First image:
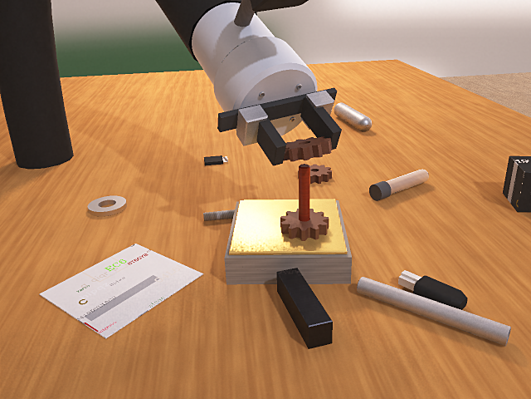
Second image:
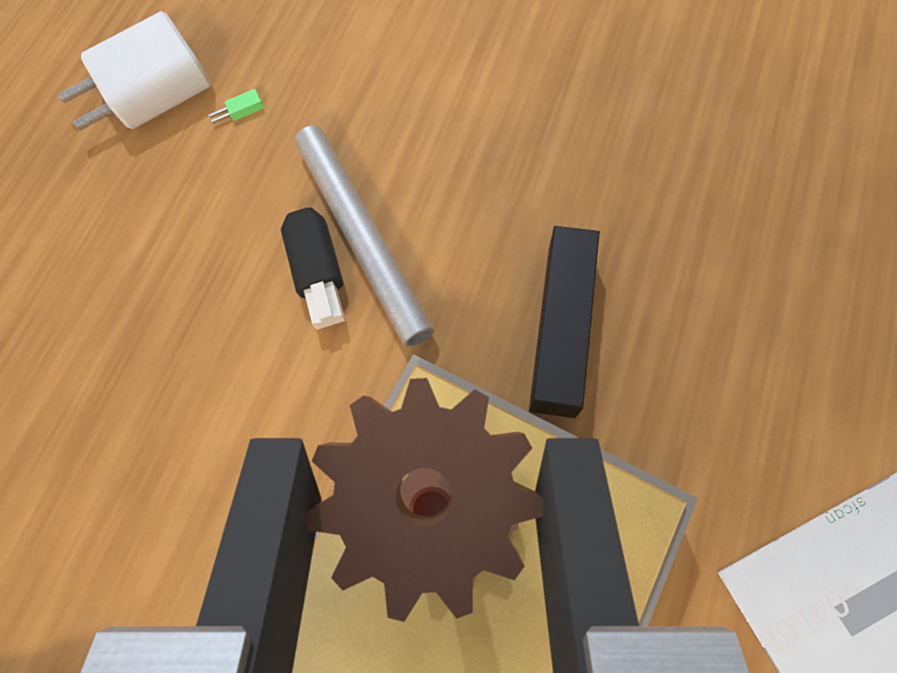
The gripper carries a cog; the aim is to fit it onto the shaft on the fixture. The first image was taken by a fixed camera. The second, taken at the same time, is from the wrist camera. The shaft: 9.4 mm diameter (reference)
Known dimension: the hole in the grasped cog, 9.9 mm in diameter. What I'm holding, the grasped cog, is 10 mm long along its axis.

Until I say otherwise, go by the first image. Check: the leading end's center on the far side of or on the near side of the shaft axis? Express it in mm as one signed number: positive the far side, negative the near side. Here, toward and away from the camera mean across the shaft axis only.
-2.9
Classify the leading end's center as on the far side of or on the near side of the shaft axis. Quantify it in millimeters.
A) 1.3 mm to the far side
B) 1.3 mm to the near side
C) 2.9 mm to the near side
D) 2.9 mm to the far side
C
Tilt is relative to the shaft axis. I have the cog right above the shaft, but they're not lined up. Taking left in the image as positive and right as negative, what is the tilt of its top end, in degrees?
9°
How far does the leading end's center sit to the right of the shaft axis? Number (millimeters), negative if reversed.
+1.7
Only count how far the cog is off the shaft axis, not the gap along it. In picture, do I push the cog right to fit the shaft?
No
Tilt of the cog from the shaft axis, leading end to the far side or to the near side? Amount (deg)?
Near side, 8°
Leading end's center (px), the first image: (306, 154)
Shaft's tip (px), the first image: (304, 165)
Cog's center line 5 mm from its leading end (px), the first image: (305, 148)
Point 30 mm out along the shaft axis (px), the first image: (304, 129)
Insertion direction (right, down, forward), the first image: [0.04, 0.91, 0.41]
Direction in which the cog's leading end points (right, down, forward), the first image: [0.17, 0.95, 0.26]
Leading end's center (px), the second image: (426, 489)
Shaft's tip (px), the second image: (430, 509)
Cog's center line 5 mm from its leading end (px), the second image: (425, 493)
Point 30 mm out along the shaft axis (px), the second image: (413, 504)
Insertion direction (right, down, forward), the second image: [0.06, 0.32, 0.95]
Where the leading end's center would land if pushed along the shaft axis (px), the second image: (431, 492)
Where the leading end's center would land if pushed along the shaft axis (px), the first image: (306, 166)
